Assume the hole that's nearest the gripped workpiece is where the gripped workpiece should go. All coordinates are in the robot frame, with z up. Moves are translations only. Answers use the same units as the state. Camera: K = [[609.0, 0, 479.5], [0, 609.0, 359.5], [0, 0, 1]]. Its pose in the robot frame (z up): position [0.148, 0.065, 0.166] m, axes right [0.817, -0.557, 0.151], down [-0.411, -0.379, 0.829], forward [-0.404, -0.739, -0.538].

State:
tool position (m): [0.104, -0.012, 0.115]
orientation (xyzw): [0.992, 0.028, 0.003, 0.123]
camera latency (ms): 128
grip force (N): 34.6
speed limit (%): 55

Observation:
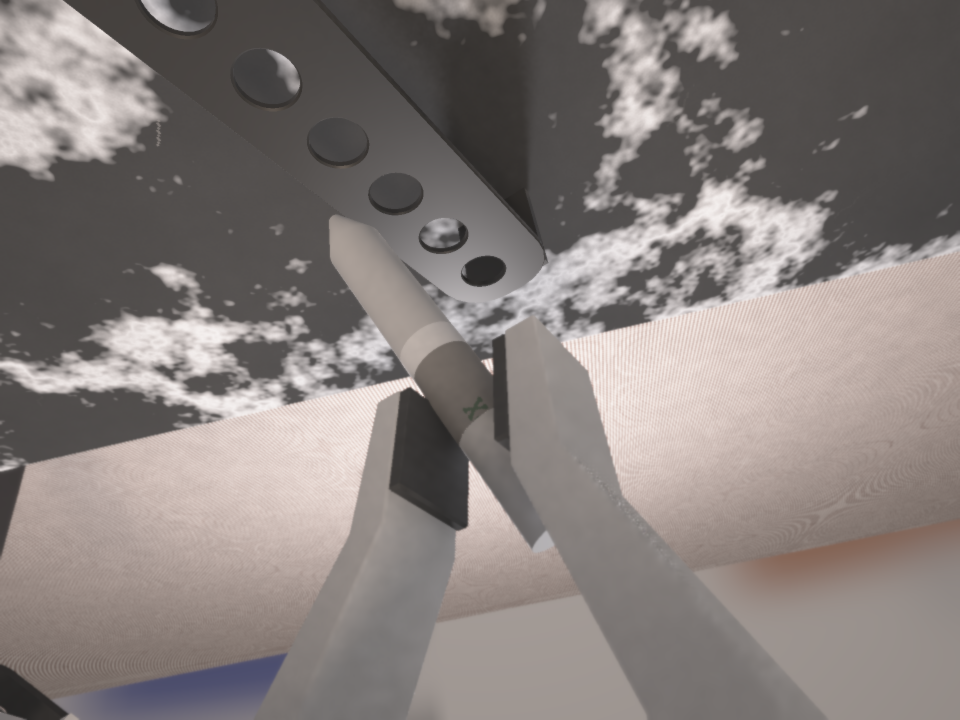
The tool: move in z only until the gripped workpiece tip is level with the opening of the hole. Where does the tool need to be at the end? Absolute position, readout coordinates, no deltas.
[0.104, -0.012, 0.086]
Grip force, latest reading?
34.6 N
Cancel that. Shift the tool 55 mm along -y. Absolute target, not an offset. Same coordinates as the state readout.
[0.104, -0.067, 0.115]
